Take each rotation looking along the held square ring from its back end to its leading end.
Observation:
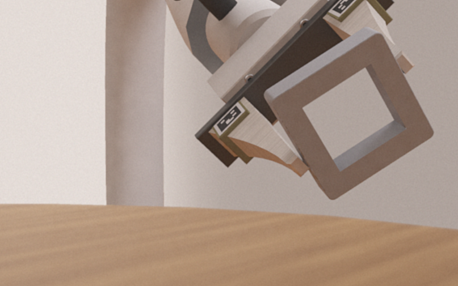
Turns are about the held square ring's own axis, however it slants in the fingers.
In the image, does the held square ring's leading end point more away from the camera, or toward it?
toward
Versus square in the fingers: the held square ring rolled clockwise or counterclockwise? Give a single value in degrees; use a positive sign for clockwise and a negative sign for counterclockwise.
-13
